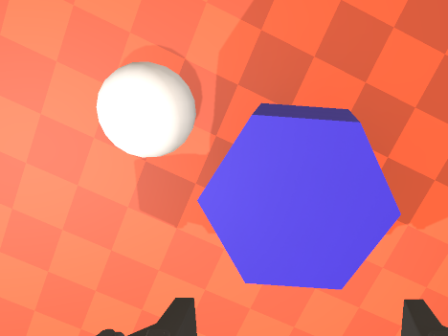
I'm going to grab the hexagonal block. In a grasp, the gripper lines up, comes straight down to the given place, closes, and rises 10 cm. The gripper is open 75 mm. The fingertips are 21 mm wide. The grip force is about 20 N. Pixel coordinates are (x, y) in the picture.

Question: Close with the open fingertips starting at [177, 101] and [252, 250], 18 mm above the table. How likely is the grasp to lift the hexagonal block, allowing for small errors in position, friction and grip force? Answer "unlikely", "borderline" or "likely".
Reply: unlikely
